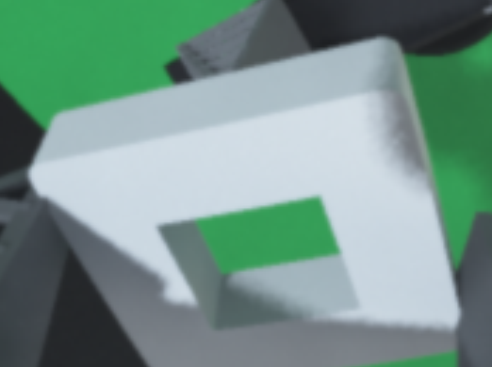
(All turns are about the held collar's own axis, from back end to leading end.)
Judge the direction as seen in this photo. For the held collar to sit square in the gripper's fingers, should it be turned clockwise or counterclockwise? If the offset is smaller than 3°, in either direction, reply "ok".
Clockwise
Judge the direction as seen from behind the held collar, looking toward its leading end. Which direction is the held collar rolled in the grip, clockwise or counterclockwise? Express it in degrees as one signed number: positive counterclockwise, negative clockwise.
22
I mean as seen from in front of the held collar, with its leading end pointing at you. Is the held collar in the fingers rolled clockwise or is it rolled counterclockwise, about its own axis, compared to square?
Clockwise
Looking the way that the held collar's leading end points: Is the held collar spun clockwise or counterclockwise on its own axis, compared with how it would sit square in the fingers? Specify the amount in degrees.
22° counterclockwise
